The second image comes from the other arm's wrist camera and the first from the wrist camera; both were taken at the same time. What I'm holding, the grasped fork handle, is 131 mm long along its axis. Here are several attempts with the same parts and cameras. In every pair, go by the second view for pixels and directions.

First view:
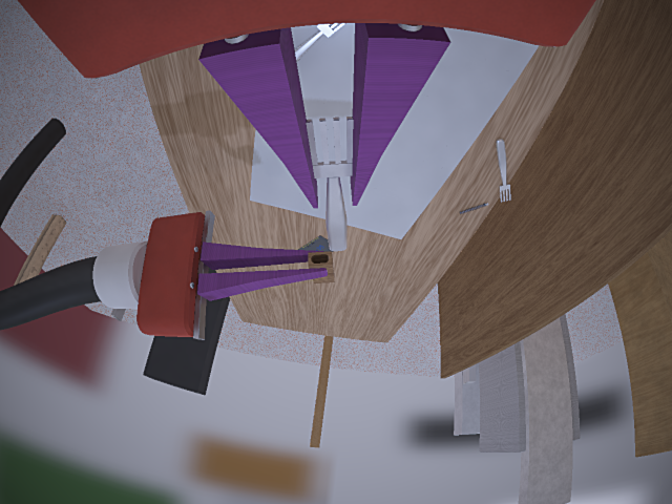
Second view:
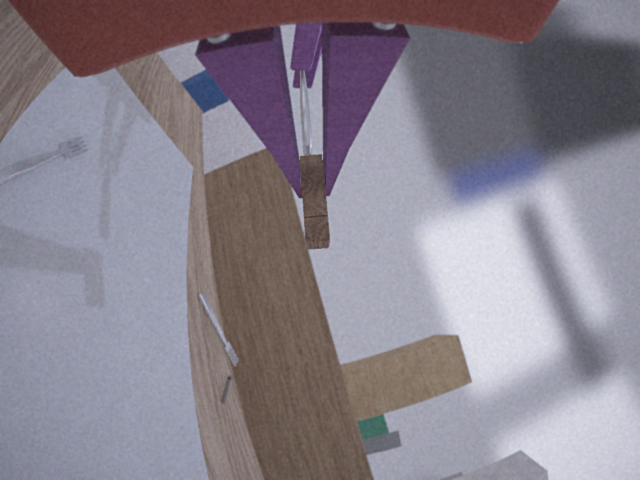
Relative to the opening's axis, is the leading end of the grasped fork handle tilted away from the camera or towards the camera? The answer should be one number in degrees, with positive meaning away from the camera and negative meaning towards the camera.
0
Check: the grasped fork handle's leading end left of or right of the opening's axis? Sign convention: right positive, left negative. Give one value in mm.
-2
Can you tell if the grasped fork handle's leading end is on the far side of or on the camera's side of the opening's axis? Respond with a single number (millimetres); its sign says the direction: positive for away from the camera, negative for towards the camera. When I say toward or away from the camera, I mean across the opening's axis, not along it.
+15
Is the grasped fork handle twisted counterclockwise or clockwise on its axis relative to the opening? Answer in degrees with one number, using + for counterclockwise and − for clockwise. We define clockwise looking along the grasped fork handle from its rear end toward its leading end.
0
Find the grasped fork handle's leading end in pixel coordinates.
(308,156)
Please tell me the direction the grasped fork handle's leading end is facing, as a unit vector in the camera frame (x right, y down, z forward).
[0.08, 0.97, -0.24]

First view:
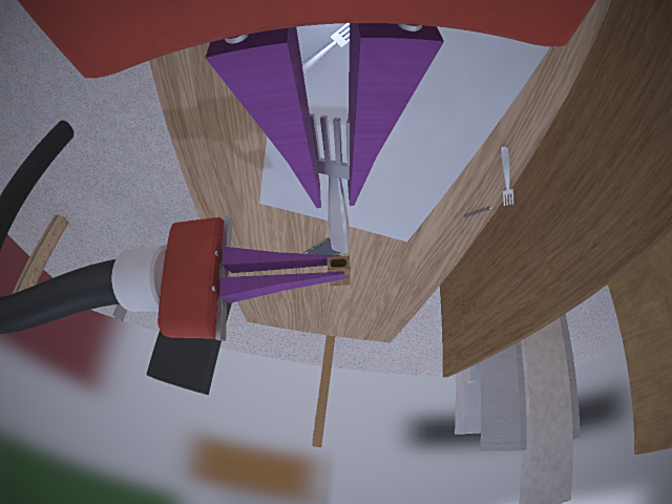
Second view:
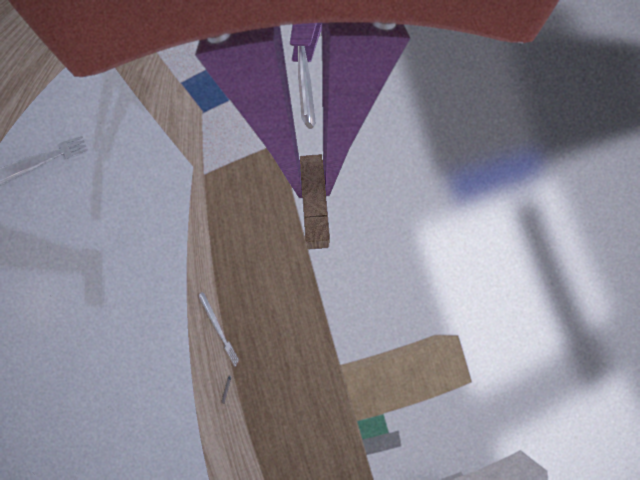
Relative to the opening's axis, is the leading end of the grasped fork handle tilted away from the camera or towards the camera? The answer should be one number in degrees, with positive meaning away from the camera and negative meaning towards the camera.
+1
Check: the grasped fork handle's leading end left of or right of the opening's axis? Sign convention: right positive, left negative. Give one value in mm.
0
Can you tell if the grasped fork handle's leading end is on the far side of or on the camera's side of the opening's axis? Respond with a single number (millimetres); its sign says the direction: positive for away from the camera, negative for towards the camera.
+2
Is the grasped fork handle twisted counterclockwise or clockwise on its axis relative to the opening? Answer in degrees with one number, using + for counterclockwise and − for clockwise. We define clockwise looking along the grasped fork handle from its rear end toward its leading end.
-21
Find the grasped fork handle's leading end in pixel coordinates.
(309,125)
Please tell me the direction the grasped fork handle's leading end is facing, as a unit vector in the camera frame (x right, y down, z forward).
[0.09, 0.97, -0.23]

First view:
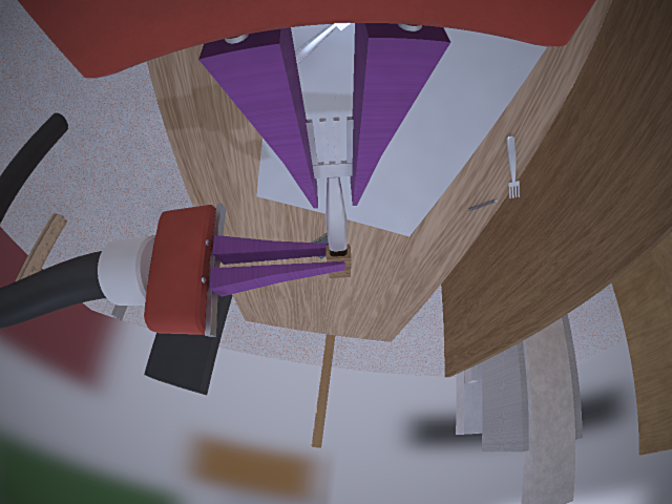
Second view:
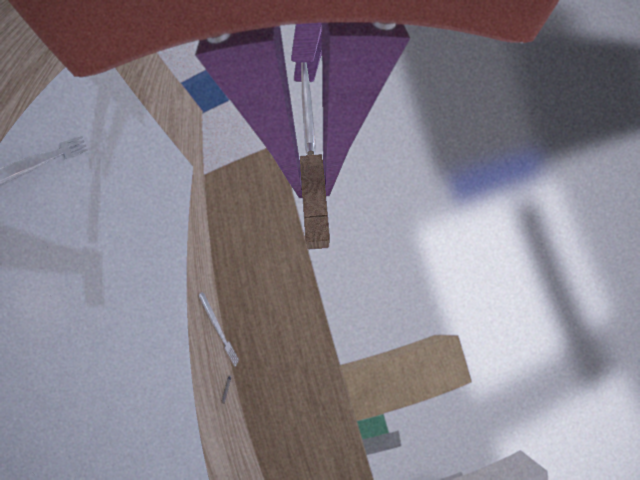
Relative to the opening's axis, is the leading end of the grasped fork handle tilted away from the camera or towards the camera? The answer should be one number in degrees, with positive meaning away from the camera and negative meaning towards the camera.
0
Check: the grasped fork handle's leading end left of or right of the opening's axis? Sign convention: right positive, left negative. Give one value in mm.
0
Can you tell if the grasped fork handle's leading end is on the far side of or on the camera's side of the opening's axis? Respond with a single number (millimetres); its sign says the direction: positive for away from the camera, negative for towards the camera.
0
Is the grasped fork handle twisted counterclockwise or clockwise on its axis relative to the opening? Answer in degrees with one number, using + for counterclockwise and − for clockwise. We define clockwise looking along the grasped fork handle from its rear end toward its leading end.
0
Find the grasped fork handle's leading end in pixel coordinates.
(310,154)
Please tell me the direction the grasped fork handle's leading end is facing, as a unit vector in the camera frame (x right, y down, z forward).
[0.08, 0.97, -0.24]

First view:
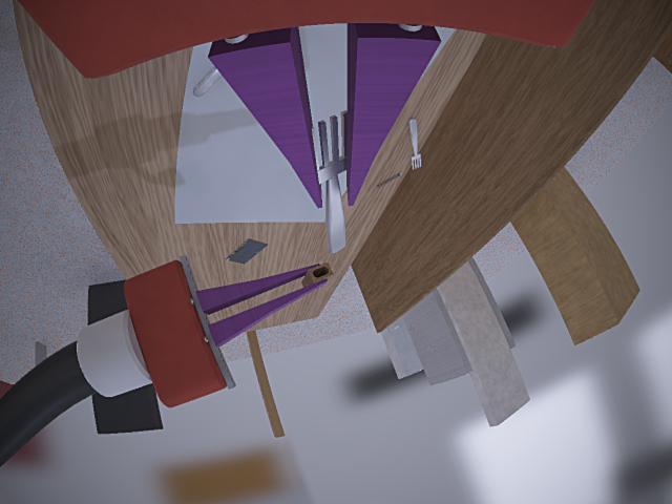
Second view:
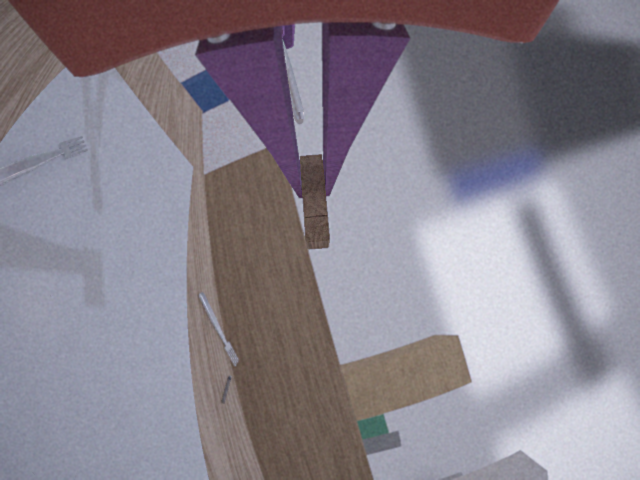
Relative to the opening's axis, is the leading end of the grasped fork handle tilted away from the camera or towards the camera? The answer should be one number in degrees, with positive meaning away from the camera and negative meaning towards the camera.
+12
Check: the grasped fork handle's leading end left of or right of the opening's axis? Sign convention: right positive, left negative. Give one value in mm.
-5
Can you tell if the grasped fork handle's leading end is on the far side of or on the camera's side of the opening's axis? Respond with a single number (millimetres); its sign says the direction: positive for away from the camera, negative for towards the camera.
+9
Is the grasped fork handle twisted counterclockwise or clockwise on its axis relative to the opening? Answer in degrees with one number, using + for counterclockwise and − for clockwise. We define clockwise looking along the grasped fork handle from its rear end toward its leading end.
+6
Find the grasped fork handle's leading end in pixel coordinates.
(300,121)
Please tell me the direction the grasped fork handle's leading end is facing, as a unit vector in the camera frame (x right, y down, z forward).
[0.24, 0.97, -0.02]

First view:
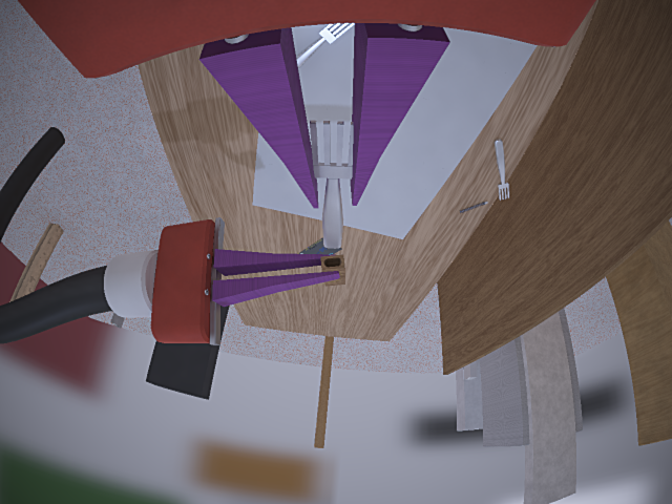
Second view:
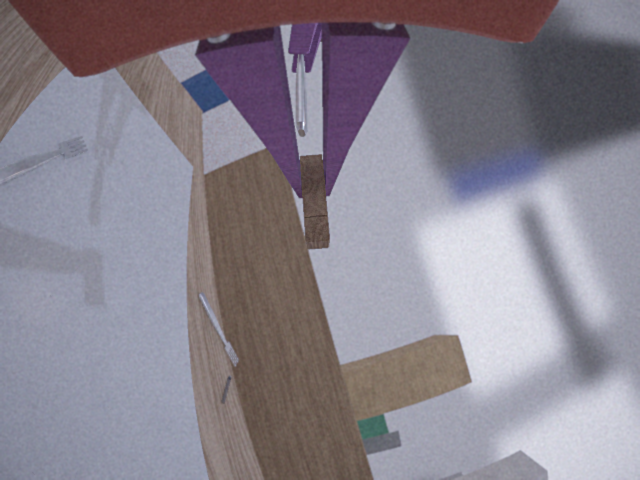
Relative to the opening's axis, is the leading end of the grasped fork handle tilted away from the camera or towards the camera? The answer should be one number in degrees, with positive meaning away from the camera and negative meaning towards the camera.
-2
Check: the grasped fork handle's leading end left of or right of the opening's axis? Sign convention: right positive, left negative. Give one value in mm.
-5
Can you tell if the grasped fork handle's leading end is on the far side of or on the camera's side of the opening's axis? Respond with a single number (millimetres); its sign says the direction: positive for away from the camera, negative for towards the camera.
+1
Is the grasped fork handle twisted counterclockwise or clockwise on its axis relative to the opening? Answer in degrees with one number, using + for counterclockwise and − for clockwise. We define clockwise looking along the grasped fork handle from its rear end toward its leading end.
-7
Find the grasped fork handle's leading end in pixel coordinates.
(301,133)
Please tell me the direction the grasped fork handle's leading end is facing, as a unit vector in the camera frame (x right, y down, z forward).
[0.04, 0.96, -0.28]

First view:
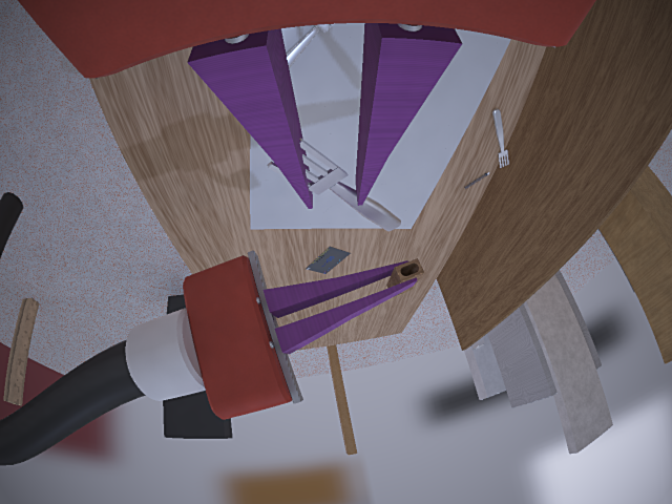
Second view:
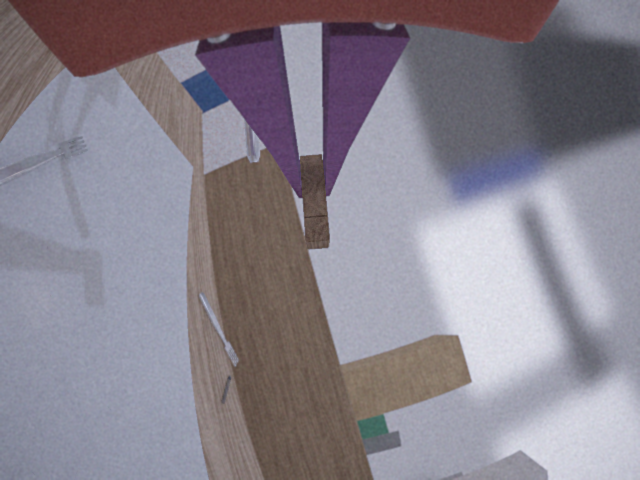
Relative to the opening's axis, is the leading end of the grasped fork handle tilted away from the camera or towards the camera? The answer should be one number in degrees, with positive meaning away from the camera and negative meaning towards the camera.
+31
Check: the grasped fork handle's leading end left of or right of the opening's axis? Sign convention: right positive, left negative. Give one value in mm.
-34
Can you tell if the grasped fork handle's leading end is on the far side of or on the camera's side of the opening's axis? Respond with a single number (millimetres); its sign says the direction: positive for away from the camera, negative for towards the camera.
+6
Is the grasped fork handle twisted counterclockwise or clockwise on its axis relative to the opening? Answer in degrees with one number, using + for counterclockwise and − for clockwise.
-1
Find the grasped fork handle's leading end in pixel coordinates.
(254,162)
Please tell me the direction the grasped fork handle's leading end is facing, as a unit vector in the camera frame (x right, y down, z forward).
[0.07, 0.95, 0.29]
